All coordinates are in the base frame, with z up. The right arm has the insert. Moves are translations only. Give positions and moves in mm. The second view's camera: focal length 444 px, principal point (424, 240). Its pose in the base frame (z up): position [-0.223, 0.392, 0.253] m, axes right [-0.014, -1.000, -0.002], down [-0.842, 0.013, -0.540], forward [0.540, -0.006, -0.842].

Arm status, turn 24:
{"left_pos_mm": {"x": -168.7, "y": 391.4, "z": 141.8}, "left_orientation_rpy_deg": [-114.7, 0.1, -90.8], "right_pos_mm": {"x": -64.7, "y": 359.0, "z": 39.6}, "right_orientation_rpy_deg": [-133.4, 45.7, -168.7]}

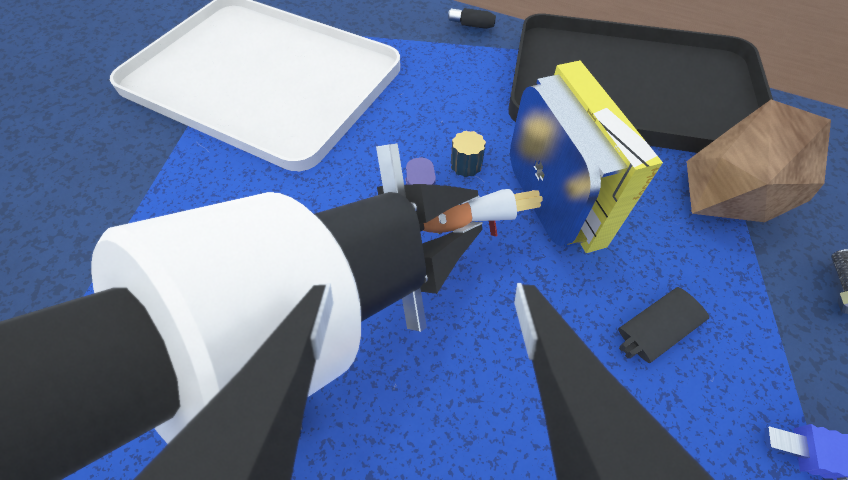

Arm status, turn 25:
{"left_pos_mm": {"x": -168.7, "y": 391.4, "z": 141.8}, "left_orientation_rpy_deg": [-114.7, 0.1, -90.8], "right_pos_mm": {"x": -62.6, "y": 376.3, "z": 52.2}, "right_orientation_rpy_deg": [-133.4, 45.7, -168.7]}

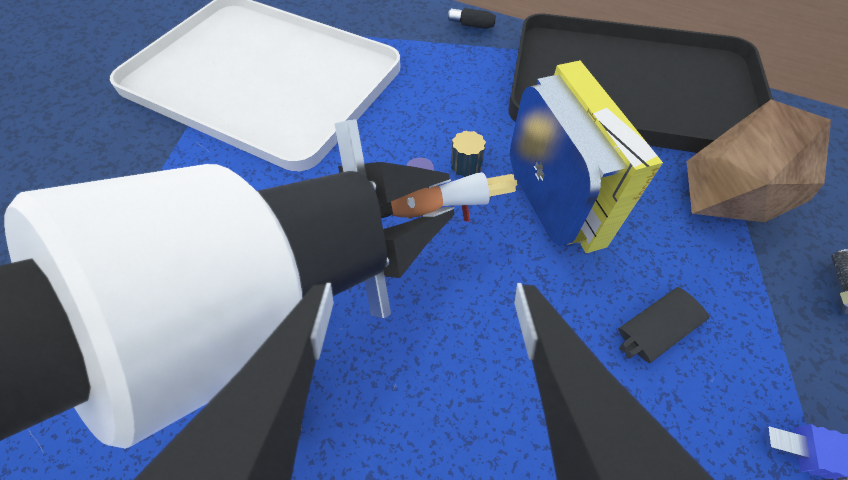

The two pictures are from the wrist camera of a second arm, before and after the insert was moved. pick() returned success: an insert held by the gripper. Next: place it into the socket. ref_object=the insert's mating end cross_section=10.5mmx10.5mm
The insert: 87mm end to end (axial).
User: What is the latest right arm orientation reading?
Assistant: [-133.4, 45.7, -168.7]
